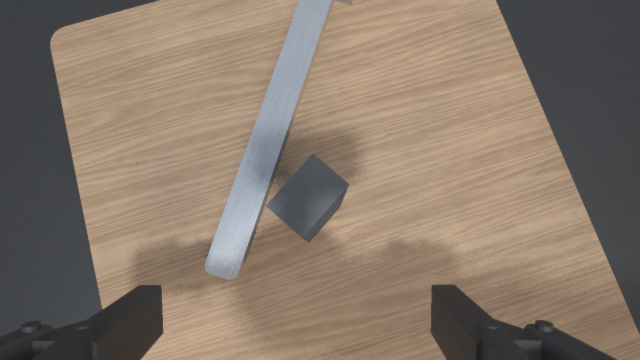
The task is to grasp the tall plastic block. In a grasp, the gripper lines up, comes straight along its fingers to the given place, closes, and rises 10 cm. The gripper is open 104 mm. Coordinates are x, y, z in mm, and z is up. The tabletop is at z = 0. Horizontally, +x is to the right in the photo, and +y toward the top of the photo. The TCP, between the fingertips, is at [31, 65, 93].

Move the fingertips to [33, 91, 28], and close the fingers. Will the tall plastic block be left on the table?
Yes.

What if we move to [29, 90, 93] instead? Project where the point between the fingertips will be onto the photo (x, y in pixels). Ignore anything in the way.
[290, 243]

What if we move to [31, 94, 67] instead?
[300, 235]
